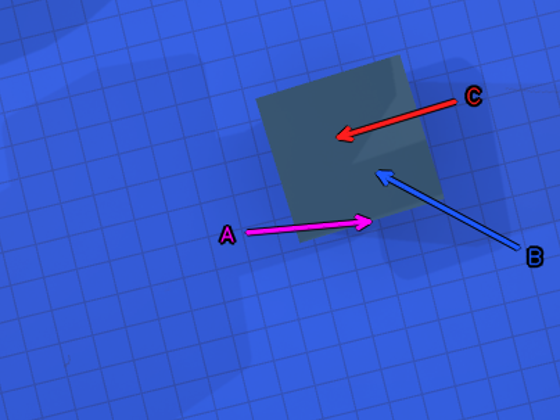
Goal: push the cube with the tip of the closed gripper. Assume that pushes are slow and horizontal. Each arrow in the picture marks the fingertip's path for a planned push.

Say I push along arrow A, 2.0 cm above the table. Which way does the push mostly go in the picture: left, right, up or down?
right

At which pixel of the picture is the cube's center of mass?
(346, 153)

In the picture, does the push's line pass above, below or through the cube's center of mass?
Below it

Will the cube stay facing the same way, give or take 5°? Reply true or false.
false
